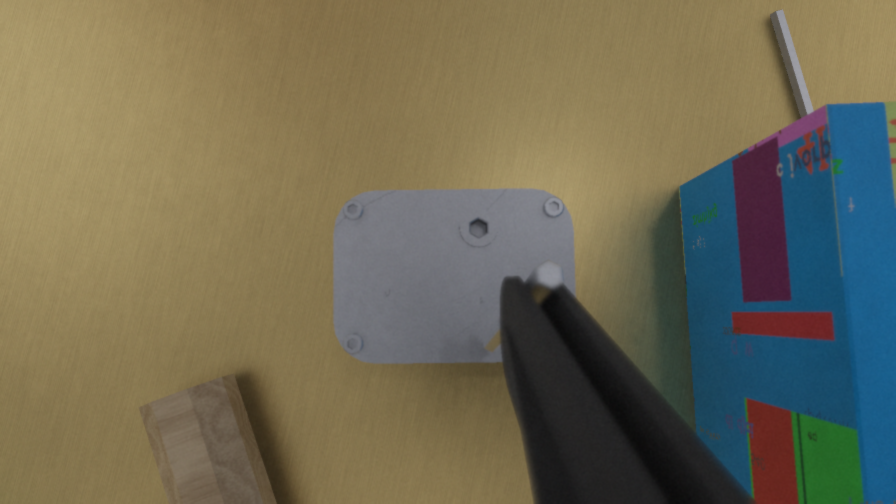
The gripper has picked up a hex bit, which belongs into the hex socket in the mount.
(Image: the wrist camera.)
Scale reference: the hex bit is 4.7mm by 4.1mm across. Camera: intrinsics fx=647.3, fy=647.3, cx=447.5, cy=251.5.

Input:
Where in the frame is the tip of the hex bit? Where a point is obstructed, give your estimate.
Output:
(491, 343)
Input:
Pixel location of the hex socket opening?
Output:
(478, 227)
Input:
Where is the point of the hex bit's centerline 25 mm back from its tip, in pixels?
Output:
(505, 326)
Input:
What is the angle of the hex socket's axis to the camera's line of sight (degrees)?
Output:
8
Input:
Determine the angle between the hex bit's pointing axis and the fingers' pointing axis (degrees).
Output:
34
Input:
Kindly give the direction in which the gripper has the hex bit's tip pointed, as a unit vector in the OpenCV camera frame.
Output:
[-0.06, 0.28, 0.96]
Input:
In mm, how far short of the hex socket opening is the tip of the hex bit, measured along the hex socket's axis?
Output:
Unclear from nearly end-on: about 1 to 20 mm. A side view would settle it.
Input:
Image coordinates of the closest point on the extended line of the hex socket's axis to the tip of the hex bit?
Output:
(480, 222)
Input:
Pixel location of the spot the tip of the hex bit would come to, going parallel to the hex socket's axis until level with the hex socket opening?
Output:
(488, 341)
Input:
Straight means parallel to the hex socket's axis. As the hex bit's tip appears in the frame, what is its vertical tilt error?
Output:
Tip tilted down
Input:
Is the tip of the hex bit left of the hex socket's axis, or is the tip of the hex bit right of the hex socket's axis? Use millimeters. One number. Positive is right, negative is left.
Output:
2.6
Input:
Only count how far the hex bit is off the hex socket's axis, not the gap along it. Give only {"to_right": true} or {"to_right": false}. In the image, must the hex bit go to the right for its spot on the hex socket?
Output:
{"to_right": false}
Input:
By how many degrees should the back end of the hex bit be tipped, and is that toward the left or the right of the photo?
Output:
4°, toward the left.
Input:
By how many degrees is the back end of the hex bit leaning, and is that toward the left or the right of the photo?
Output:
4°, toward the right.
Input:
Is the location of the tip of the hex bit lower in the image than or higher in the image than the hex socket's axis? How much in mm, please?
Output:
31.0 mm lower
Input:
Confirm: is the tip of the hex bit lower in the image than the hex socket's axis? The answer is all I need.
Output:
Yes
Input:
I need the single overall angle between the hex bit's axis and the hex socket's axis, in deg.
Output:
12
